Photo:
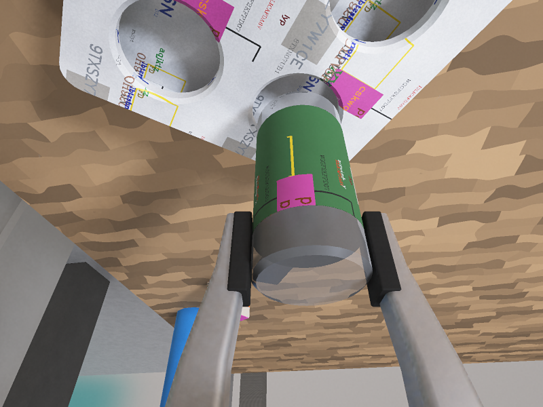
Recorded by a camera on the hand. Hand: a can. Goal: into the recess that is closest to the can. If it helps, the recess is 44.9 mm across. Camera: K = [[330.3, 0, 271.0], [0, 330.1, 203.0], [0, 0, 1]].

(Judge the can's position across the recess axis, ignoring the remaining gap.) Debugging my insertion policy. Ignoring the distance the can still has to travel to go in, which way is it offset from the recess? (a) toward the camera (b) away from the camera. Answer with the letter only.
a

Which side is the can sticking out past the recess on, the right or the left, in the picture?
right
